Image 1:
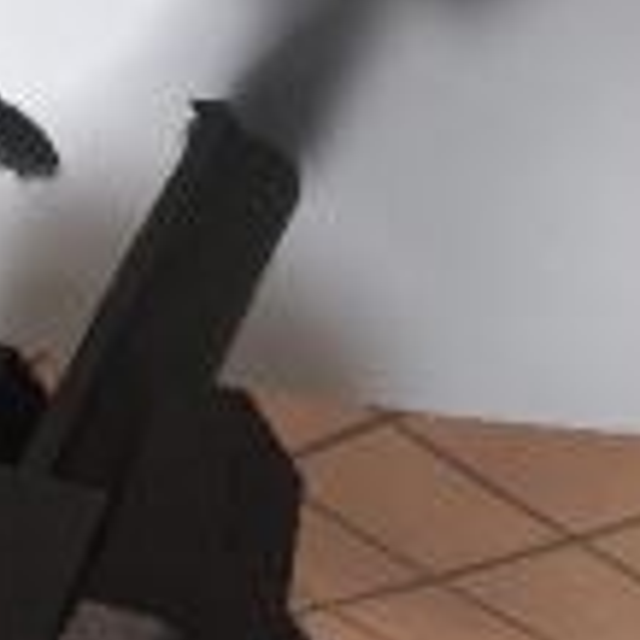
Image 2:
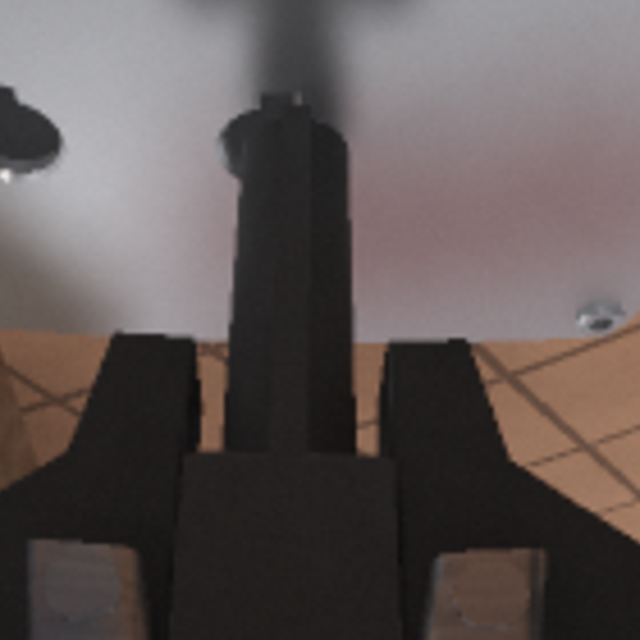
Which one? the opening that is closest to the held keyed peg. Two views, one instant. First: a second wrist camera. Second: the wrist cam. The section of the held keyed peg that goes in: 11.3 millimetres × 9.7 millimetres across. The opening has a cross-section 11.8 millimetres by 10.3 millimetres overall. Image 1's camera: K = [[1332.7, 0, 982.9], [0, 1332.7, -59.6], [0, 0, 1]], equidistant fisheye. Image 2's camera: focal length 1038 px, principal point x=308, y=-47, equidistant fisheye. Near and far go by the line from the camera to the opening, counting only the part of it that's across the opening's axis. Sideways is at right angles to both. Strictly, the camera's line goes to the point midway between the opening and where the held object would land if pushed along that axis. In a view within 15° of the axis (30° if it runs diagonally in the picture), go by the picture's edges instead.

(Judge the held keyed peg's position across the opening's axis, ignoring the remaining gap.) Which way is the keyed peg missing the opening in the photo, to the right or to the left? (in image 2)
It's missing it to the right.
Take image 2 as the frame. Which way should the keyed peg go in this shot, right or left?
It should go left.
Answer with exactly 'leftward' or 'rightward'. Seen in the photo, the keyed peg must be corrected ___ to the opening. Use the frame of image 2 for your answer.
leftward
